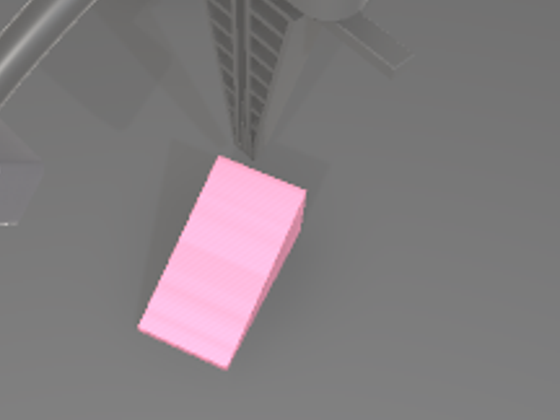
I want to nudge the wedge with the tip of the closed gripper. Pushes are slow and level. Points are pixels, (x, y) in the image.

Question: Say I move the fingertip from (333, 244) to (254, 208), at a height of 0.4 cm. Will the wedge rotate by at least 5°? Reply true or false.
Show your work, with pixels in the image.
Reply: In the image, it goes mostly left.
The center of mass is at (233, 247). Projected to the push's height, it's at (232, 255).
The push's line passes above the center of mass.
Pushing left, above the center of mass, turns it counterclockwise.
Answer: true
